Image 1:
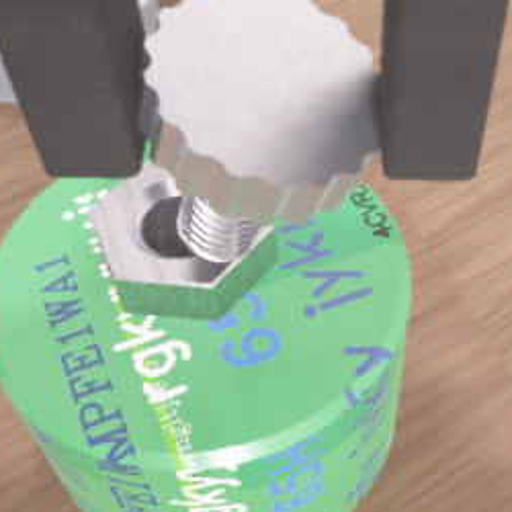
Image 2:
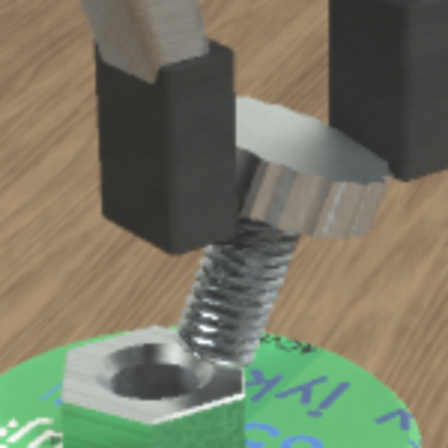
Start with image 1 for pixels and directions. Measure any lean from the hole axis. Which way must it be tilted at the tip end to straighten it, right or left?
right
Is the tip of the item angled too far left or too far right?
Too far left
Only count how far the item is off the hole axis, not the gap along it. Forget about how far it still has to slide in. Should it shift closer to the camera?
No
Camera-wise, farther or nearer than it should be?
Nearer
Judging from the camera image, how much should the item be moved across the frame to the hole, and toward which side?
4.9 mm toward the left
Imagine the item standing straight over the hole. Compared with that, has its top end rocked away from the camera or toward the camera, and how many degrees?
Toward the camera, 13 degrees.
